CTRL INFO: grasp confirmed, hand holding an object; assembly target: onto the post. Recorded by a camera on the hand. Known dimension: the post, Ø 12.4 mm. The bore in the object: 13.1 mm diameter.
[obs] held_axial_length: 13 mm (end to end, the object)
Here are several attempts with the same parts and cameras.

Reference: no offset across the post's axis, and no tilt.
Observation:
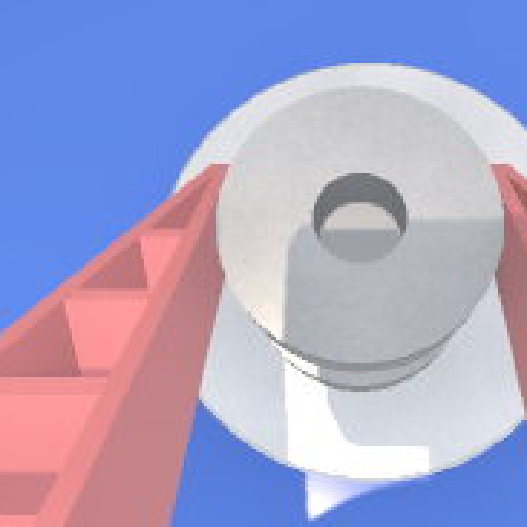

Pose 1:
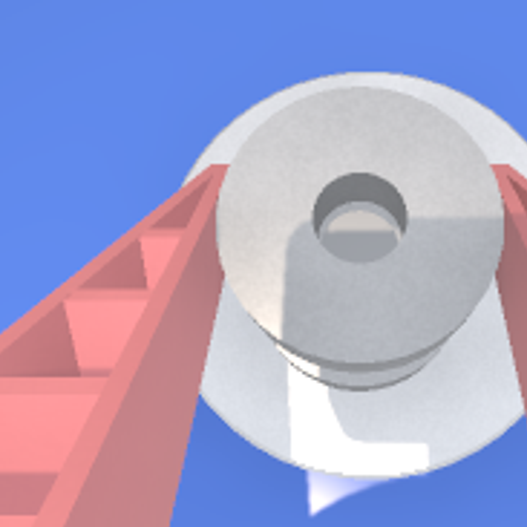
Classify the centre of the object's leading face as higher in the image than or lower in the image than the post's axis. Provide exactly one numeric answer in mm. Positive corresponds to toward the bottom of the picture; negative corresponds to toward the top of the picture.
0.3

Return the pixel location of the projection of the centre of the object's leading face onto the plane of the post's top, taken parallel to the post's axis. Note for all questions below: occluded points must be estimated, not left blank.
(359, 249)

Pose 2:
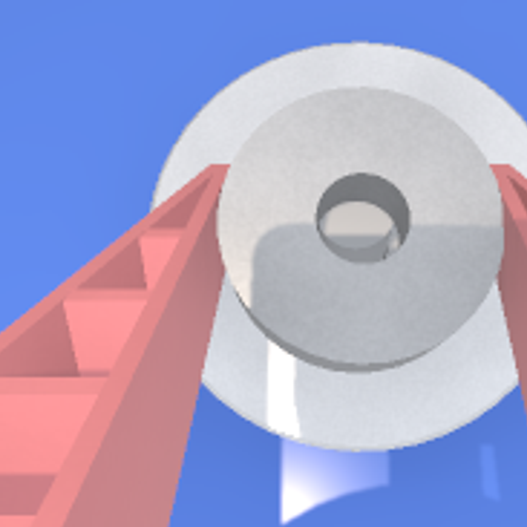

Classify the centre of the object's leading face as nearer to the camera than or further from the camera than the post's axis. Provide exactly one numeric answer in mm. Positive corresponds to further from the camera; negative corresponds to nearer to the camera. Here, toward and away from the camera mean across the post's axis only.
-5.3

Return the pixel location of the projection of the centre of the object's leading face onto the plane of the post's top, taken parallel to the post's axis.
(356, 243)

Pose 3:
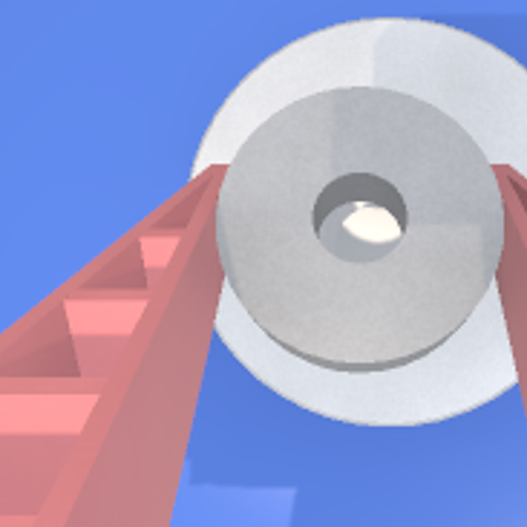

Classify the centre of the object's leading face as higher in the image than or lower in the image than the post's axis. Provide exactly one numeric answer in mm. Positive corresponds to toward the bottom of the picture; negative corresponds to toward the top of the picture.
-0.2

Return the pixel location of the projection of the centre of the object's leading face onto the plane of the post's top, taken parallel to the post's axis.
(361, 243)

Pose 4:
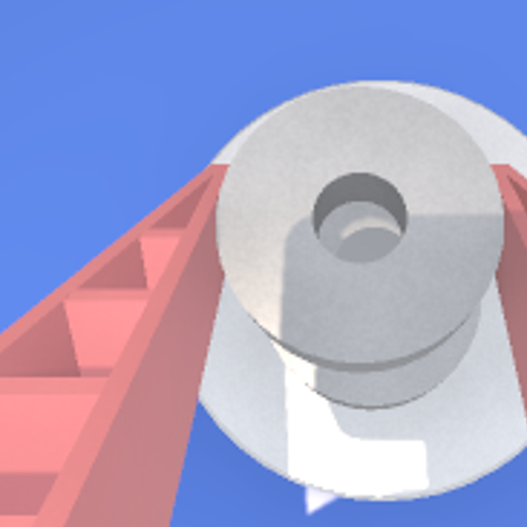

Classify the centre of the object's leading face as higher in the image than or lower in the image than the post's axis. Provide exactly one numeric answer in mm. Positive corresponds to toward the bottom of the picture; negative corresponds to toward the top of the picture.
-3.3

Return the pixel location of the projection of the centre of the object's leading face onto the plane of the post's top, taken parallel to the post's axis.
(359, 244)

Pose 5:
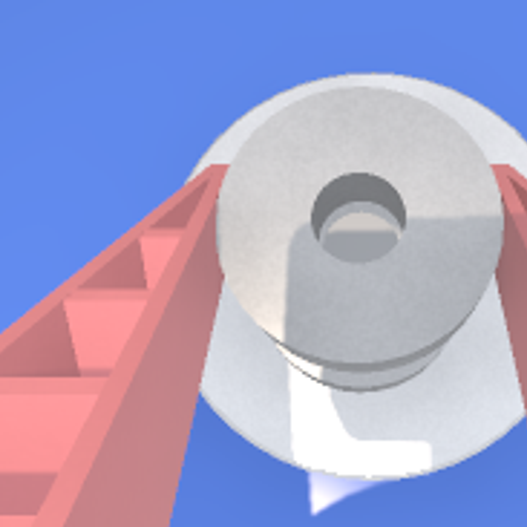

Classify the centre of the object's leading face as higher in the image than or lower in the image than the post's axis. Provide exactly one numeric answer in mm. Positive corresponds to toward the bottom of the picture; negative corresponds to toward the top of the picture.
0.1

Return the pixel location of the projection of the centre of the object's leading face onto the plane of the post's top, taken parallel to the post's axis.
(361, 249)

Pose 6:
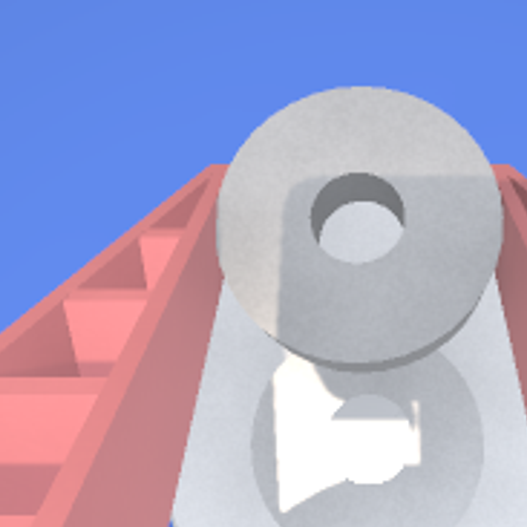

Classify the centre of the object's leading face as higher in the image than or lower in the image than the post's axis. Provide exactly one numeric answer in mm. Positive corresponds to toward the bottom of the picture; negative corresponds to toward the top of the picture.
-29.0

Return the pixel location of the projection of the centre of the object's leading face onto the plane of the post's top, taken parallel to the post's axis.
(362, 243)

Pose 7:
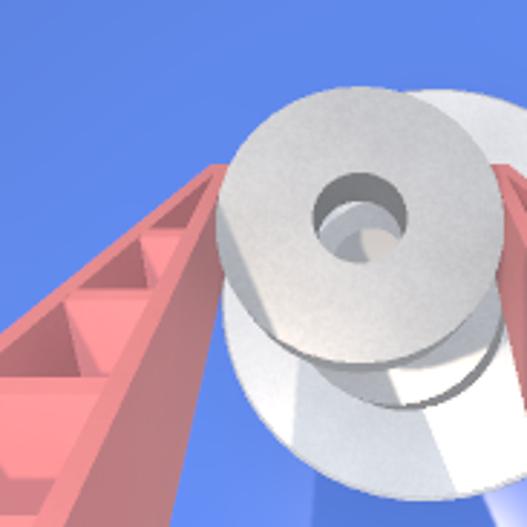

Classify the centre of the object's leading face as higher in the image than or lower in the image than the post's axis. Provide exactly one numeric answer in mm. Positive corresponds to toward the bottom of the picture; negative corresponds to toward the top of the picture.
-1.9

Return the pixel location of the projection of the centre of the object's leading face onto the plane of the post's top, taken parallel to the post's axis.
(369, 253)
